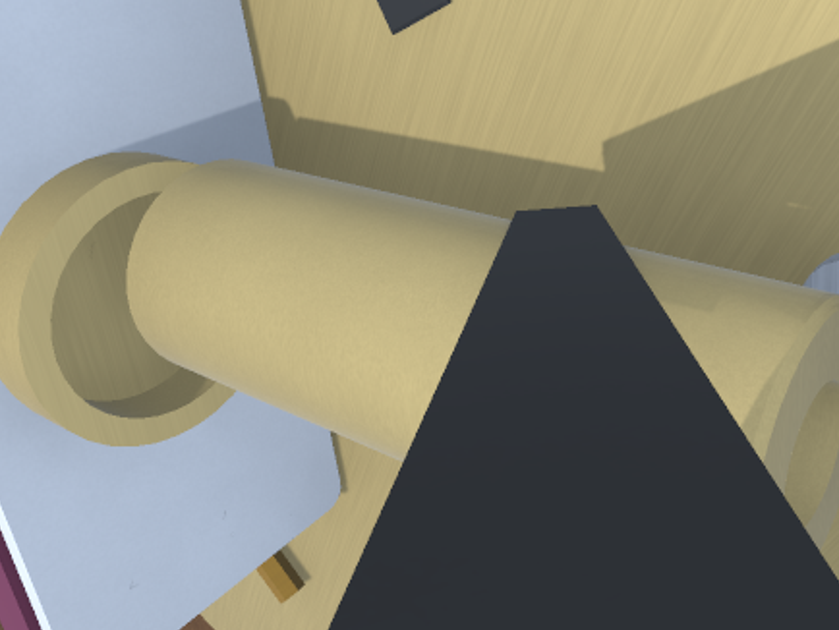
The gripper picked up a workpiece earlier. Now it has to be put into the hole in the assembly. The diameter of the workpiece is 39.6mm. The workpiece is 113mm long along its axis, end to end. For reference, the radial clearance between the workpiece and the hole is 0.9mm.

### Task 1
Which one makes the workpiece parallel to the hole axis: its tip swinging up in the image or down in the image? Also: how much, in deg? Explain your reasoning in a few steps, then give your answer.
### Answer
Tip at (224, 265)
50 mm back along its center line: (426, 330)
If it were straight, that would be at (426, 330)
The difference has a component of 0.0 px up in the image
At about 6.41 px/mm, that's 0.0 / 6.41 = 0.0 mm
Its back end leans asin(0.0 / 50) = 0° that way
Answer: 0°
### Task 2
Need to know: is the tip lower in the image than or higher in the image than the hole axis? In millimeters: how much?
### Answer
10.4 mm higher
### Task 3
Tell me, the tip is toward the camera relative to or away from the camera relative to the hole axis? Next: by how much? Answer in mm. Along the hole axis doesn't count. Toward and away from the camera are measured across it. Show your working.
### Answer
Tip at (224, 265), hole at (164, 305)
Gap along the axis ≈ 1.4 mm
Pushed straight in, it lands at (219, 263)
Its miss has a component of 35.3 px away from the camera
Scale that way ≈ 4.51 px/mm
Offset = 35.3 / 4.51 = 7.8 mm
Answer: 7.8 mm away
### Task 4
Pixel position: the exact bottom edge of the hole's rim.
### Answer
(119, 416)
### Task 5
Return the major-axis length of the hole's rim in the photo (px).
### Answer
238
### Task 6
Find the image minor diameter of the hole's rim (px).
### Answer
194
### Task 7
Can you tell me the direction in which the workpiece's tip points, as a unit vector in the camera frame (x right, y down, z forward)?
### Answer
[-0.81, -0.20, 0.55]
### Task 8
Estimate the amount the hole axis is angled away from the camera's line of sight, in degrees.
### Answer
38
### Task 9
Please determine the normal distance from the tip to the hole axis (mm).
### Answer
13.0
